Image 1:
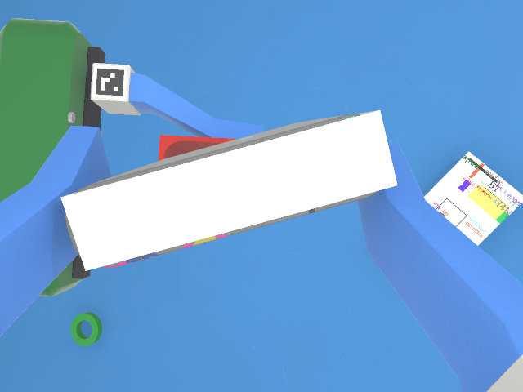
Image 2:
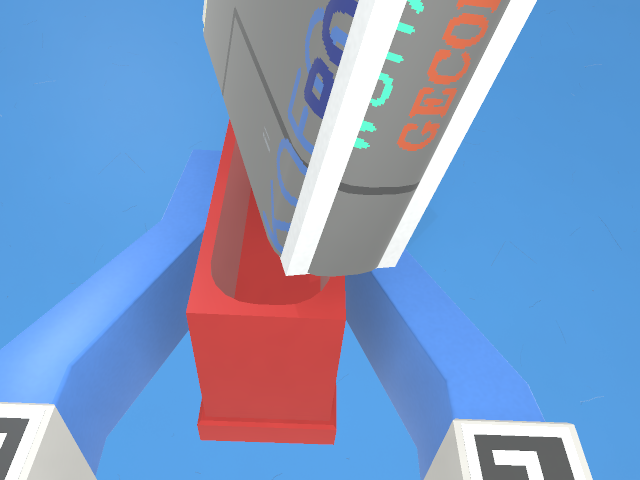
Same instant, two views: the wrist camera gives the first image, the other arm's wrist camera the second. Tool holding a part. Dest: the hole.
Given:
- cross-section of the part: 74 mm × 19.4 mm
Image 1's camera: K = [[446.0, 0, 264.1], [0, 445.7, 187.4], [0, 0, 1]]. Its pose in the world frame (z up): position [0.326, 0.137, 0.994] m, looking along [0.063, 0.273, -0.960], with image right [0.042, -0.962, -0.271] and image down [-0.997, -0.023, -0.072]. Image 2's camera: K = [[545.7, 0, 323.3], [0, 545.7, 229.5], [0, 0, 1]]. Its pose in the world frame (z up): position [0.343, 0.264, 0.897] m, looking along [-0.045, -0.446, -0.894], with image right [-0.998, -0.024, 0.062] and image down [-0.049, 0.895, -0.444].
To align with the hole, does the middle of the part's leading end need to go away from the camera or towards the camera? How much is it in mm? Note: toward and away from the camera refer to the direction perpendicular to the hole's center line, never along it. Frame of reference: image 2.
away, 3.9 mm
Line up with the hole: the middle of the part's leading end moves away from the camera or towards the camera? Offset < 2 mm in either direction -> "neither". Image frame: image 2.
away
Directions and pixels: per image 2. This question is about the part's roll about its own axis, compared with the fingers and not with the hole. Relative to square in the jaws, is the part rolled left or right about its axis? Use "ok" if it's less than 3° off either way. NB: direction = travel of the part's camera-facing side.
right
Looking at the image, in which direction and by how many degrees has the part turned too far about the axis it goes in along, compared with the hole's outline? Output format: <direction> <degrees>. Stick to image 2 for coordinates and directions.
counterclockwise 18
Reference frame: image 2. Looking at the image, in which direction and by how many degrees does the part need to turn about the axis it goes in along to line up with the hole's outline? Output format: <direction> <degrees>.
clockwise 18
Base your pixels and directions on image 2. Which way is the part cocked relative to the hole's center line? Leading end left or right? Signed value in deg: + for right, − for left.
-11
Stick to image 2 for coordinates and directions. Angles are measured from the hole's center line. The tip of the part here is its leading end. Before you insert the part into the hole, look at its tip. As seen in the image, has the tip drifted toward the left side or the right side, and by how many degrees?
The left side, 11 degrees
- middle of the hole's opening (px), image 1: [246, 166]
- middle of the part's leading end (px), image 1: [237, 162]
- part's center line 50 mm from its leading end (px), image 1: [234, 173]
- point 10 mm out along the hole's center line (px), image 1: [246, 163]
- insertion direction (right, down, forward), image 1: [-0.04, 0.06, 1.00]
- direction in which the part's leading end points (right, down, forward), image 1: [-0.04, -0.13, 0.99]
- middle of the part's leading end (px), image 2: [281, 121]
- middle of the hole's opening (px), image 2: [281, 158]
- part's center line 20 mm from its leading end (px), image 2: [305, 19]
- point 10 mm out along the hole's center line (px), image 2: [282, 116]
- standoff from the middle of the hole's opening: 11.6 mm
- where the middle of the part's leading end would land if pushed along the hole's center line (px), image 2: [280, 170]
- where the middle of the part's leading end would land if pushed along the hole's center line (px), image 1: [237, 165]
